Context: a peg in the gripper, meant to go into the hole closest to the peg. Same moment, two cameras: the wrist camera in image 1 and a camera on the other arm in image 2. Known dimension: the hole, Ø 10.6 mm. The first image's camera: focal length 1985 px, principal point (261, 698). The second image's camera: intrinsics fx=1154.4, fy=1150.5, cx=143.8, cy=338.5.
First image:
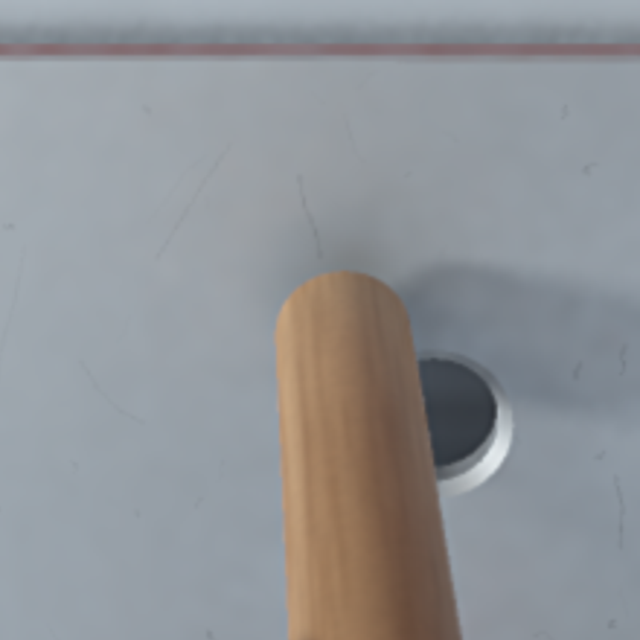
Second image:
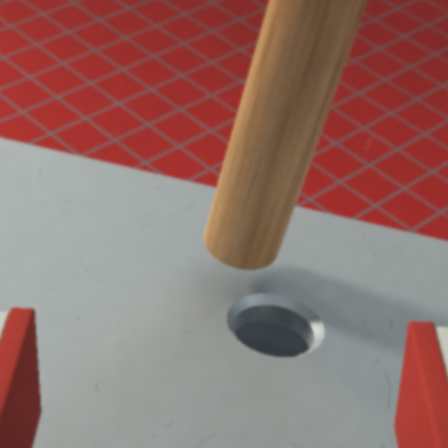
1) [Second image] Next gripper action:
Swing the peg's back end 5° left and 7° farther from the camera, pivoting on its tip. Shift the peg 7 mm right and 10 mm closer to the camera. Then guide it straight in.

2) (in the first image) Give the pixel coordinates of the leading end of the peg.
(342, 333)

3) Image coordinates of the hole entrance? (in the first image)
(432, 425)

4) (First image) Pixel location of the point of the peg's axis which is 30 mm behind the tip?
(365, 545)

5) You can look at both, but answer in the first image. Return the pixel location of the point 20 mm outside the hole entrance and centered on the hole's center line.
(432, 534)

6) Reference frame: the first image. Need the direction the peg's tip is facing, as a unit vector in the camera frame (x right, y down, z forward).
[-0.01, -0.60, 0.80]

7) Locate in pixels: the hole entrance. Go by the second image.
(275, 324)

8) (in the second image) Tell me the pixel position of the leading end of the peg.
(241, 242)

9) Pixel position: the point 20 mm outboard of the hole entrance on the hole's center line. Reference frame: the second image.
(306, 195)

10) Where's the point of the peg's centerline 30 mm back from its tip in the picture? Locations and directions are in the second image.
(301, 54)

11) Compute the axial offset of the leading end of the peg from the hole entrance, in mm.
5 mm

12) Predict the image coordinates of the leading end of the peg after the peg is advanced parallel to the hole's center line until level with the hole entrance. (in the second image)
(235, 270)

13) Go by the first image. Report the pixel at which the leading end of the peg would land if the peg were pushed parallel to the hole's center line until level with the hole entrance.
(345, 312)
